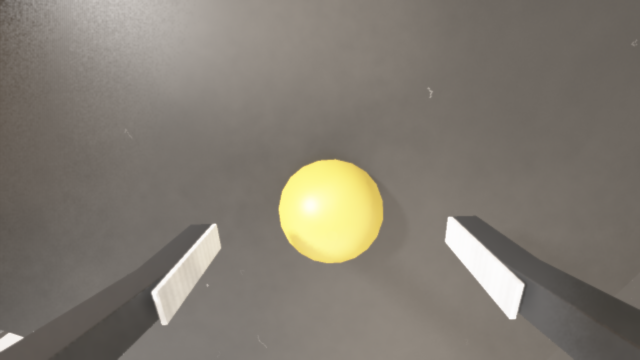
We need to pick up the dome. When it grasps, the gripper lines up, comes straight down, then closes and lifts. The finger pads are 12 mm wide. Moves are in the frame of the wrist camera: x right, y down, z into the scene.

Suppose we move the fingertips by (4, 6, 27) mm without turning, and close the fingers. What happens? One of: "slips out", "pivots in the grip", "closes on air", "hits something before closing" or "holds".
slips out

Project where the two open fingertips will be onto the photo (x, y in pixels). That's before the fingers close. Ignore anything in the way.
(246, 236) and (427, 231)
